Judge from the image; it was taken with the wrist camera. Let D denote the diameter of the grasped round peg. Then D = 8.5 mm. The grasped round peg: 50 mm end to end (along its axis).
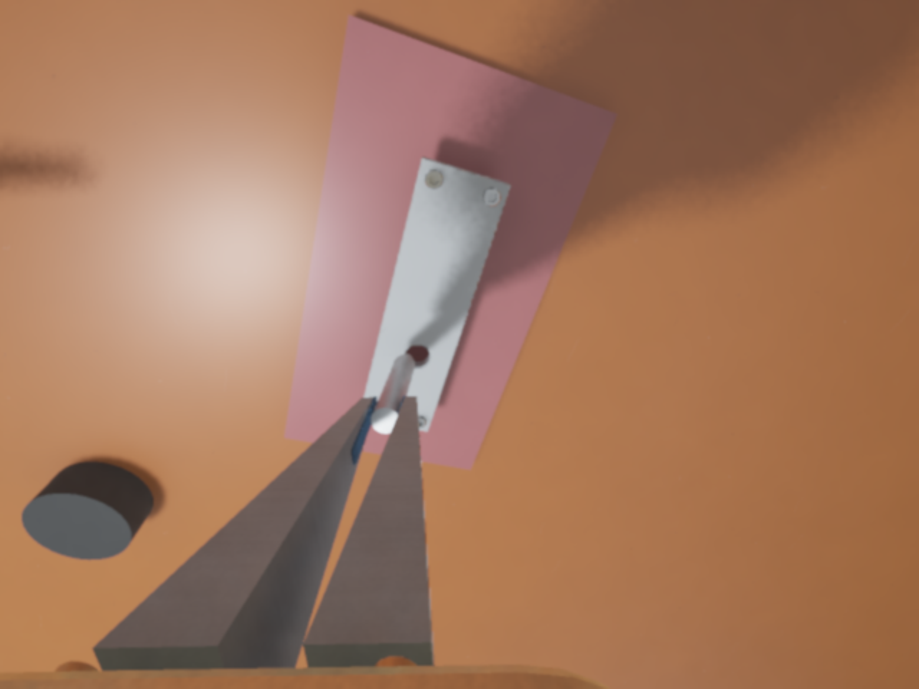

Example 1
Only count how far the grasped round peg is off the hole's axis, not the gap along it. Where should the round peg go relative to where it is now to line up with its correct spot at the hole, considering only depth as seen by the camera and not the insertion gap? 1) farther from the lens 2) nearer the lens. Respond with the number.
1
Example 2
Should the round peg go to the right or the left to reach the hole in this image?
The right
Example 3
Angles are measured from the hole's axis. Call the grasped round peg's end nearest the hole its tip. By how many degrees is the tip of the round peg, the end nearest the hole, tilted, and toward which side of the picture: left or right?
6° to the right
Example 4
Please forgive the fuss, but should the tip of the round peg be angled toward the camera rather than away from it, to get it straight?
Yes
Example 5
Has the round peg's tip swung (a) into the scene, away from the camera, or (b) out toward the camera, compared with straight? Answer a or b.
a
